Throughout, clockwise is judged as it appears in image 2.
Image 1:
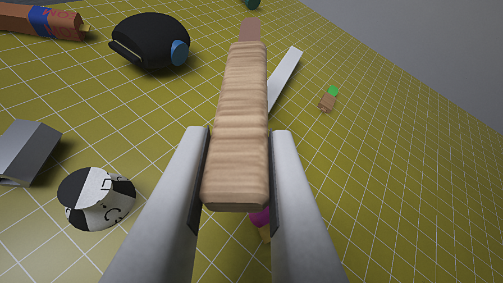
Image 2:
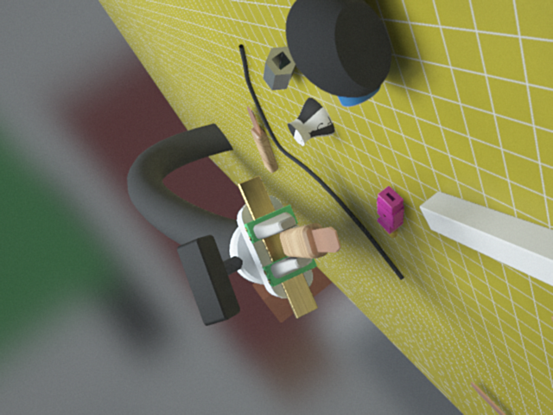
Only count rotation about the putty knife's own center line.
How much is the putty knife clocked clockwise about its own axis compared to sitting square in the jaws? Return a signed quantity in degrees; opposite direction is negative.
7

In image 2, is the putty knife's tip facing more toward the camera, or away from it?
toward

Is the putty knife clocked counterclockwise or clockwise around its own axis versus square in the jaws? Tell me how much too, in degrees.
7° clockwise
